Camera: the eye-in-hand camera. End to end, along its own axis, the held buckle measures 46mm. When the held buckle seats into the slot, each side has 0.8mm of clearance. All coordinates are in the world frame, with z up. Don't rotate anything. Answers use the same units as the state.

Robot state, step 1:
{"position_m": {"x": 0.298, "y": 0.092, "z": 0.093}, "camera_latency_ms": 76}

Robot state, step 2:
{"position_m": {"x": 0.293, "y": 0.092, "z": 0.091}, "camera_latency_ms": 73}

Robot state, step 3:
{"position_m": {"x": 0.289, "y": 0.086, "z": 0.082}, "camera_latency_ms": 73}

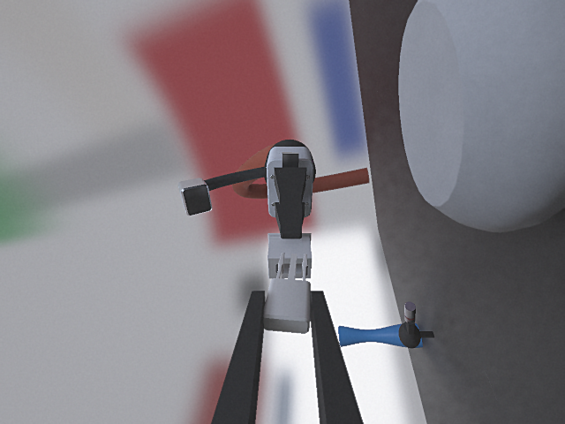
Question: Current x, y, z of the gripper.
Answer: {"x": 0.289, "y": 0.086, "z": 0.082}
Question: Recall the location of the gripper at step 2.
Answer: {"x": 0.293, "y": 0.092, "z": 0.091}
